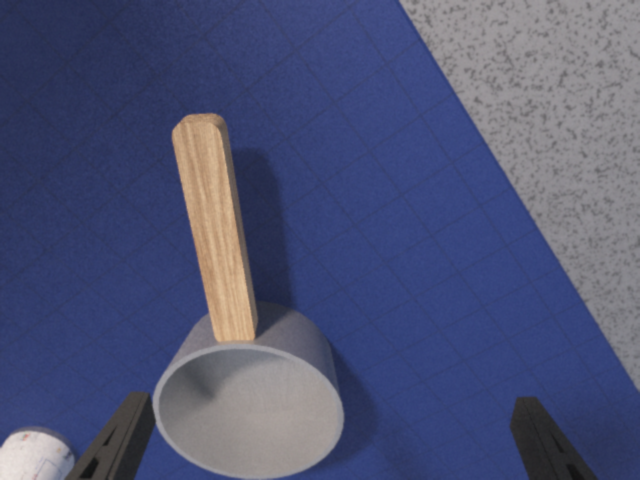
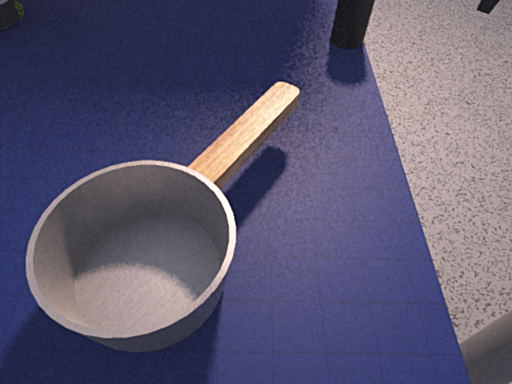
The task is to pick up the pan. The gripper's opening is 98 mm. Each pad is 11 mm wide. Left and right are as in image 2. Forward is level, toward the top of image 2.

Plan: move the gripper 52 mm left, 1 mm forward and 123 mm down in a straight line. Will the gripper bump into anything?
No
